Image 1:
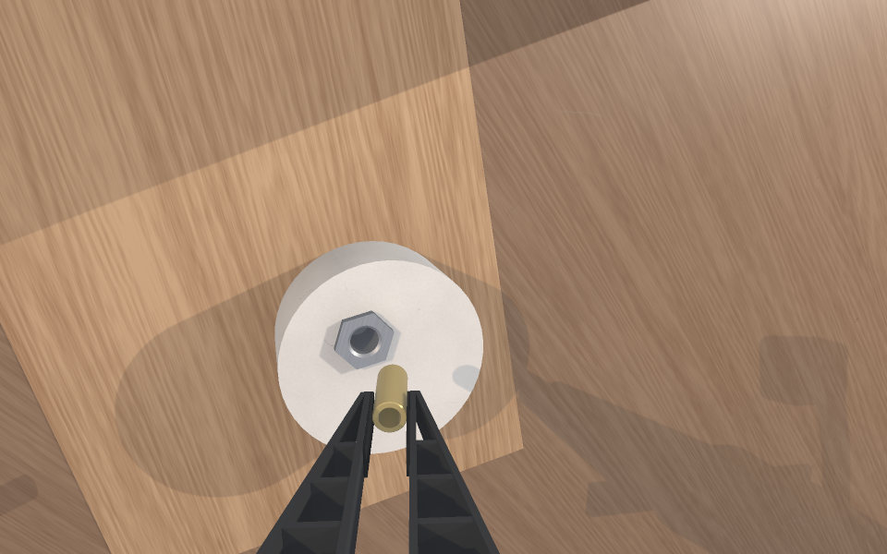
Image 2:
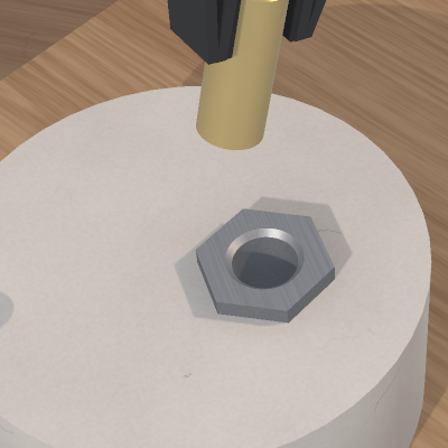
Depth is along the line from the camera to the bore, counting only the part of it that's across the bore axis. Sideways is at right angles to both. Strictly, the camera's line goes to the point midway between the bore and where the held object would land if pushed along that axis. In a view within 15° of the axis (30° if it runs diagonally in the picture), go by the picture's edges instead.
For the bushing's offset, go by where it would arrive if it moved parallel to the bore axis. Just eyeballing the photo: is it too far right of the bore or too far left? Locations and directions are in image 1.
It's too far right.

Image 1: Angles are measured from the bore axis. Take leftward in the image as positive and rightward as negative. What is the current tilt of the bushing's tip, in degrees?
-14°

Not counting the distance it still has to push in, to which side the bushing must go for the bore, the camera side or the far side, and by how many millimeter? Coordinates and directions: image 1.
To the camera side, 2.0 mm.

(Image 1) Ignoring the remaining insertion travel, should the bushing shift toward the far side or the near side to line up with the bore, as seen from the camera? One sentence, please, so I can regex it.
It should shift toward the near side.

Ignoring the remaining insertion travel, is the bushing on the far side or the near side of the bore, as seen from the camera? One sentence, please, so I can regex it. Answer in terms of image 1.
It is on the far side.
